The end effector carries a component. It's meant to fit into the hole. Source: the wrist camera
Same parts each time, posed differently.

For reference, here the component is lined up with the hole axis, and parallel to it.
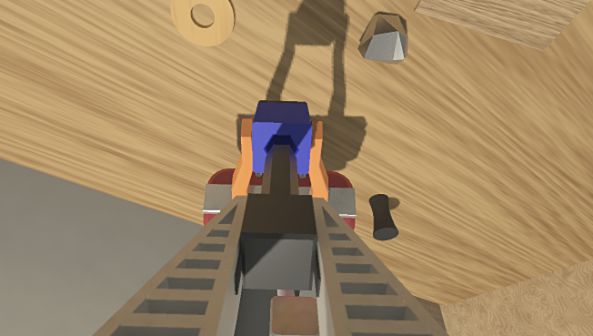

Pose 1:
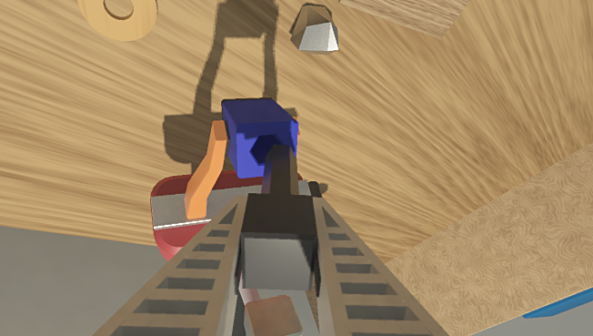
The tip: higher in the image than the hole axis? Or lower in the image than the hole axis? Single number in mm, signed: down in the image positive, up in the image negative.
3
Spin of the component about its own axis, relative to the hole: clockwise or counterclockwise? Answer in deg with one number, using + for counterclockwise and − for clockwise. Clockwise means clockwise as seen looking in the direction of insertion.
0
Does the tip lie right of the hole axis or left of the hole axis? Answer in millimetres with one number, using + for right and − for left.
5
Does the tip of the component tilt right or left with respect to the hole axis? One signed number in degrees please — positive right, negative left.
18

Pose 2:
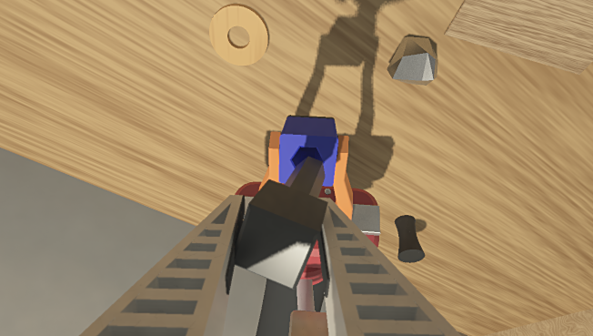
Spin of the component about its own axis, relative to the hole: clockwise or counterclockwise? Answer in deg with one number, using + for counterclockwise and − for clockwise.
-16
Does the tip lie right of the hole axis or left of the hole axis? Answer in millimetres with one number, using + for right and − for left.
2
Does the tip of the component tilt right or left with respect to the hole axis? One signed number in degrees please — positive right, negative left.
7

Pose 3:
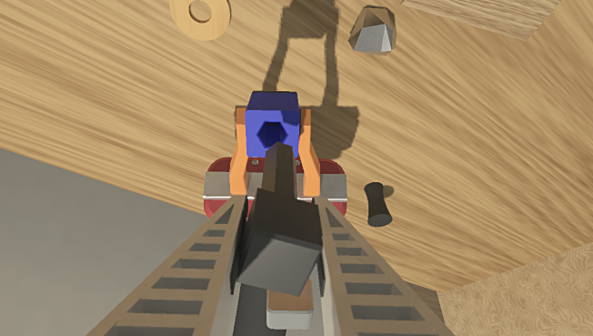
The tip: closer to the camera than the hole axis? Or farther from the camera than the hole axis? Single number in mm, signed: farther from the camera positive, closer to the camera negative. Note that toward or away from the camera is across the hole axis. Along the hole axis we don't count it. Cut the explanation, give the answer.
-1
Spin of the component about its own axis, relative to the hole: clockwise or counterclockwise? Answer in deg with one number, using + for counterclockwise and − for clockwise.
-17
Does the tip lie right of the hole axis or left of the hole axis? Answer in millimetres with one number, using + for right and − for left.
4
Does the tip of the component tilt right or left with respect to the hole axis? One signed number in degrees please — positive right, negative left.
0

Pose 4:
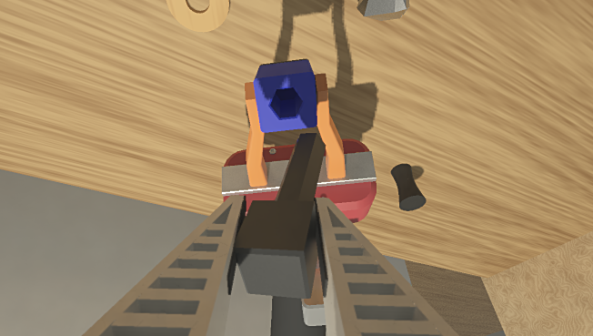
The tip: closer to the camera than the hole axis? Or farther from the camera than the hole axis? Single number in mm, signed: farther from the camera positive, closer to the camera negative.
13
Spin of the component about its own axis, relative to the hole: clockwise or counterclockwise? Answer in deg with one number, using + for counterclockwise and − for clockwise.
1
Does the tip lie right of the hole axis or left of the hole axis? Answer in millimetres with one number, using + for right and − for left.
8
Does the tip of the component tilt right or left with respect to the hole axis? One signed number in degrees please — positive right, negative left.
12

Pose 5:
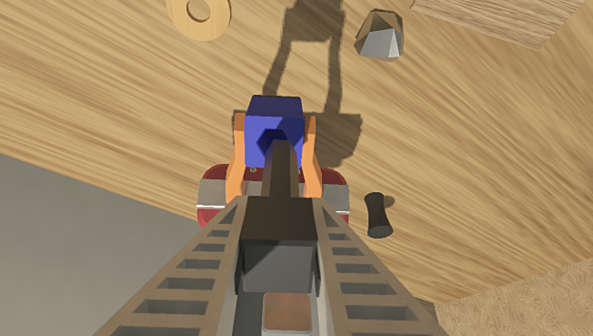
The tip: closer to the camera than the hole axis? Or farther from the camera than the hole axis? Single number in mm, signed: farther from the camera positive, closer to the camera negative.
0
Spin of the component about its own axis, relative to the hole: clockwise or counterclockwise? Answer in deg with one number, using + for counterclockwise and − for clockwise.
1
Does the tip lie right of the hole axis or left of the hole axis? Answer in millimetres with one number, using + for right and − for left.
4

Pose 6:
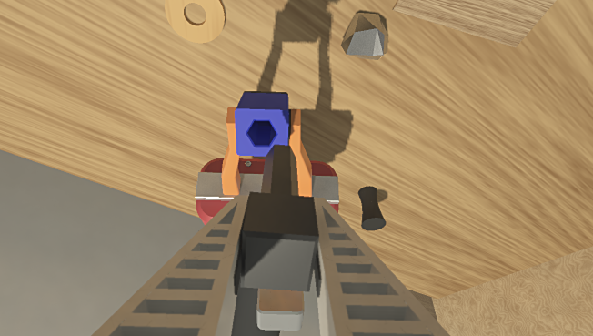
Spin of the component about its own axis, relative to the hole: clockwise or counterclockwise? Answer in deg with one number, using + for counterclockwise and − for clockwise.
-3
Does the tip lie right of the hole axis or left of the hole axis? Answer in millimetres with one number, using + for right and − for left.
10
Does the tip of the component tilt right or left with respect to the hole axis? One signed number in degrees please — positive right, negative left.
0

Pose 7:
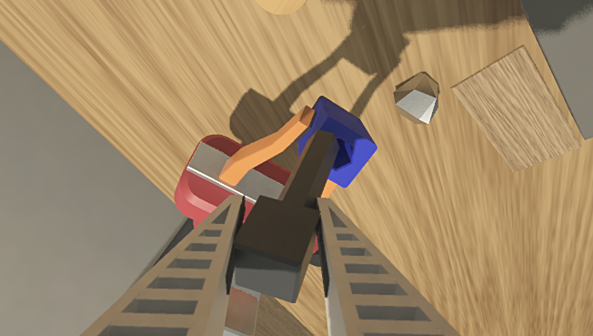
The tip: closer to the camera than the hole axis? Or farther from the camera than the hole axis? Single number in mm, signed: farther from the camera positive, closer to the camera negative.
-9
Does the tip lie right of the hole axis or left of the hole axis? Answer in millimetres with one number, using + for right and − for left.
-4
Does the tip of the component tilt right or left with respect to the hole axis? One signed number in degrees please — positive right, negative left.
20
